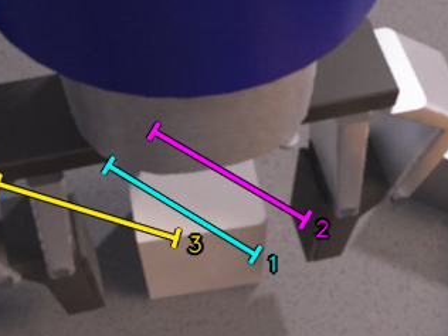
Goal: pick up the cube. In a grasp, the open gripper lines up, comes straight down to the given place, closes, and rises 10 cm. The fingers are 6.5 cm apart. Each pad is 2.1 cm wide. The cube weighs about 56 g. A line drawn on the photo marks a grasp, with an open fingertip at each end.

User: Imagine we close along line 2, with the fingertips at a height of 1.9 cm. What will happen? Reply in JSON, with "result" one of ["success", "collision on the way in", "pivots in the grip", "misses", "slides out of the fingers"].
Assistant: {"result": "slides out of the fingers"}
